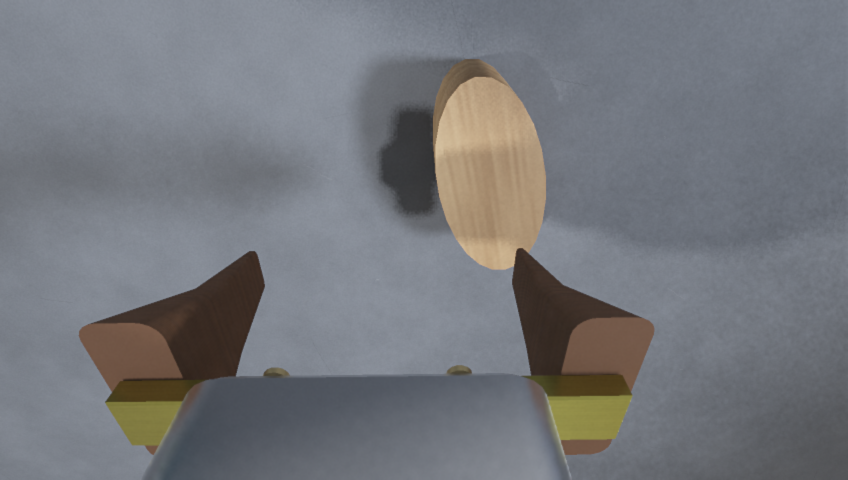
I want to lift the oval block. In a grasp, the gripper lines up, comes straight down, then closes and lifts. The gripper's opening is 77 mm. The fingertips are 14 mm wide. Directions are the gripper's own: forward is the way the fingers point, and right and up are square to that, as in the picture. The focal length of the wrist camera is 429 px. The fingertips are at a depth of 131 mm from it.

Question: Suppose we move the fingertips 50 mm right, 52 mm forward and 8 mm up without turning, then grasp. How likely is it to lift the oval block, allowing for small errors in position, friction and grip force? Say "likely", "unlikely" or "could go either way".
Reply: likely

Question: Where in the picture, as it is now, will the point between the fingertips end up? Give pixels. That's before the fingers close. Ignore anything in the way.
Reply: (519, 172)

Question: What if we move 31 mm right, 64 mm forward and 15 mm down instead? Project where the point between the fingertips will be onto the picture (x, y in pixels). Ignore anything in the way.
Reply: (467, 209)

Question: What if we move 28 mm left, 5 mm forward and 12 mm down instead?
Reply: (306, 287)
